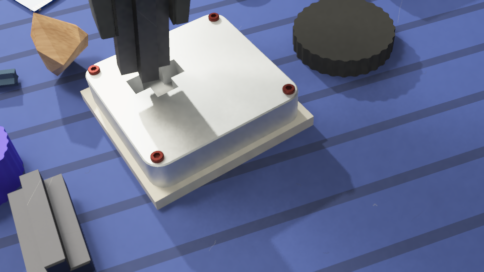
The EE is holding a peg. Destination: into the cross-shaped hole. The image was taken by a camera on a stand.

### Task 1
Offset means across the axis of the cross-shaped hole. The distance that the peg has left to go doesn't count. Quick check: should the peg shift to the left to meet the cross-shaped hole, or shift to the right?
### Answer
It should shift to the right.
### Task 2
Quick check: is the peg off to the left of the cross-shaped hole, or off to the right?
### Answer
It's off to the left.
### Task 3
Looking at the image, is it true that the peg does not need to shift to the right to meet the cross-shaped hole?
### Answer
No
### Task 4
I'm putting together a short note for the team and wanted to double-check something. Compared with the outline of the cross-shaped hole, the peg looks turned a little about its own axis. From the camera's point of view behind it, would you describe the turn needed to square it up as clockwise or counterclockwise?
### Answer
Counterclockwise
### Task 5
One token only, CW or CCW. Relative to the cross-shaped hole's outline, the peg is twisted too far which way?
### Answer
CW
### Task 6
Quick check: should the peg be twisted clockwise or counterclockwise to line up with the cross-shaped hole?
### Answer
counterclockwise
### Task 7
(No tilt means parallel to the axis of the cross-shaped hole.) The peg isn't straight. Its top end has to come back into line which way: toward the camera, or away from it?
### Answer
away
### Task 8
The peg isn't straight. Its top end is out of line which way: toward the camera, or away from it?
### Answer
toward
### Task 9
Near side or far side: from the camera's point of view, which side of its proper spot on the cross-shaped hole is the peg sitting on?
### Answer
Near side
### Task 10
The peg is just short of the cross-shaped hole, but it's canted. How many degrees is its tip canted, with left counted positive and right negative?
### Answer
+7.1°
